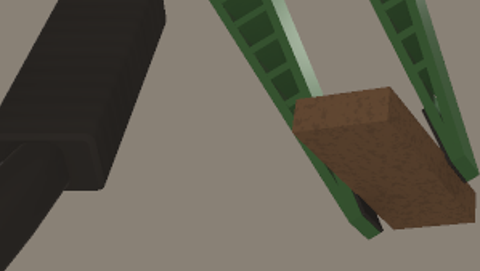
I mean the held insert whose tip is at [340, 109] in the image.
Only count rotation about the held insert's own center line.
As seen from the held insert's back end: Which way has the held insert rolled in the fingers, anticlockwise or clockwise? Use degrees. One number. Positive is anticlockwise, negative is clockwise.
27
